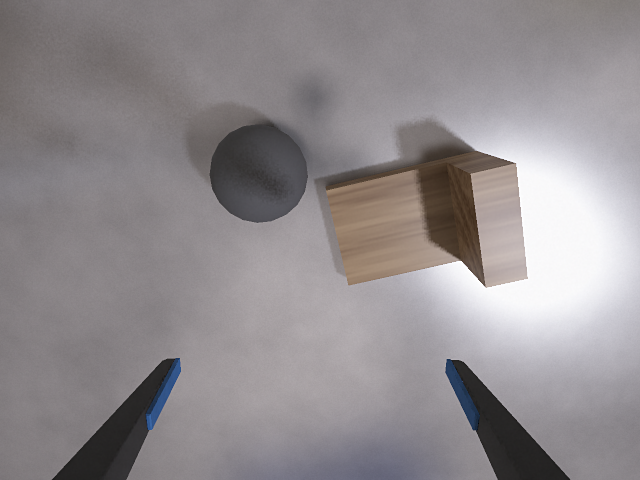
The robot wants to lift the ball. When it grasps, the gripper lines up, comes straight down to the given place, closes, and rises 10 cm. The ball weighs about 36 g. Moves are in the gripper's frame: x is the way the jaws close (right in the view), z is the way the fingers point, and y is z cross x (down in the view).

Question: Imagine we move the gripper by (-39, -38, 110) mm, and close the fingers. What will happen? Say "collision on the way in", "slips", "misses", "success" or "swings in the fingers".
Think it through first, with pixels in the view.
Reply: Open fingertips: (160, 171) and (314, 173)
Their height above the table: 26 mm
Way in: clear.
The fingers overlap it by 23 mm from their tips.
Width at the pads: 48 mm
Once gripped, the pads press on it about 5° from head-on.
Weight: about 36 g
Center of mass: (259, 174), 1 mm horizontally from the middle of where it's gripped
The pads can hold that.
Answer: success
